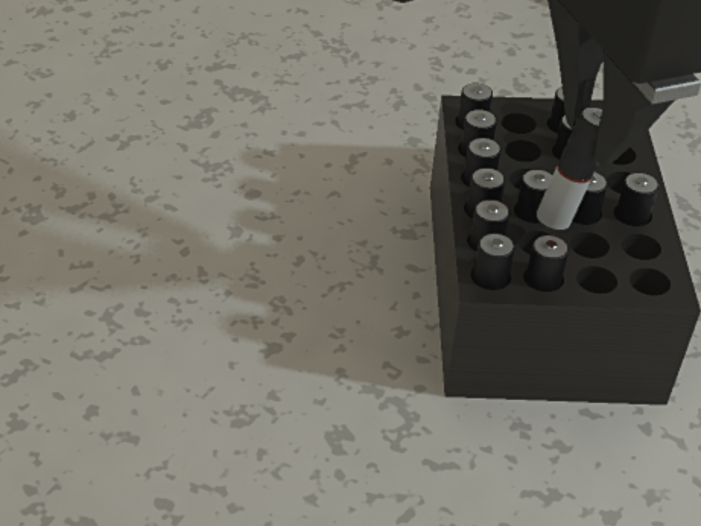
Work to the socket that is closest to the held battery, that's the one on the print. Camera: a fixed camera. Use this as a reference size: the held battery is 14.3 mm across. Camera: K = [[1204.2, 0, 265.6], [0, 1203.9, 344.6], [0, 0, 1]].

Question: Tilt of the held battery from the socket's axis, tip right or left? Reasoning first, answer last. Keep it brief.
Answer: Tip at [552, 219]
50 mm back along its center line: [599, 117]
If it were straight, that would be at [575, 118]
The difference has a component of 23.1 px right
At about 2.68 px/mm, that's 23.1 / 2.68 = 8.6 mm
Its top leans asin(8.6 / 50) = 10° that way, so its tip points left
=> Left
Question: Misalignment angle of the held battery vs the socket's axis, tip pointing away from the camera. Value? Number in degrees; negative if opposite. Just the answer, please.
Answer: -5
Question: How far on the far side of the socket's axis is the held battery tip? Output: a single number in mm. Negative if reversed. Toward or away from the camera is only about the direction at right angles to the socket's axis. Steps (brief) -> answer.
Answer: Tip at [552, 219], socket at [538, 243]
Gap along the axis ≈ 12.4 mm
Pushed straight in, it lands at [547, 242]
Its miss has a component of 3.2 px away from the camera
Scale that way ≈ 1.54 px/mm
Offset = 3.2 / 1.54 = 2.1 mm
=> 2.1
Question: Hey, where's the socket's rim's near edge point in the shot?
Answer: [535, 255]
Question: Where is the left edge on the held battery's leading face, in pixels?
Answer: [536, 213]
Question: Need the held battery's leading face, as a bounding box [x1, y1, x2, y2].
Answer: [536, 208, 569, 230]
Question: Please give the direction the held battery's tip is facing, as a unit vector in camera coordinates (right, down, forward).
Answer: [-0.19, 0.71, 0.68]
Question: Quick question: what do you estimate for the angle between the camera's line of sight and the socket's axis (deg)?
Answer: 50
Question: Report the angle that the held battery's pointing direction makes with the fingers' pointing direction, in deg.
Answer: 12
